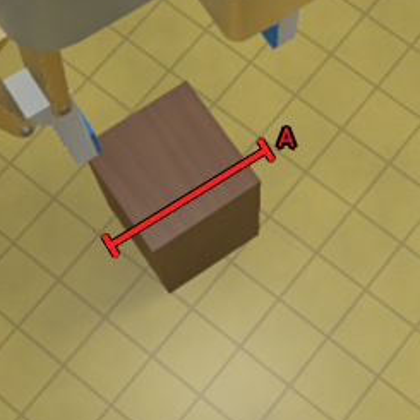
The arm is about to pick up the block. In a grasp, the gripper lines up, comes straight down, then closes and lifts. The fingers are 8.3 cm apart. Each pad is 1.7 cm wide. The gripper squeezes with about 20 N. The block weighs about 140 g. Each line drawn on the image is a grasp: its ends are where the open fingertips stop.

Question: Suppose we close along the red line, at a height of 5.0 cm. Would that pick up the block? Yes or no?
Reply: Yes
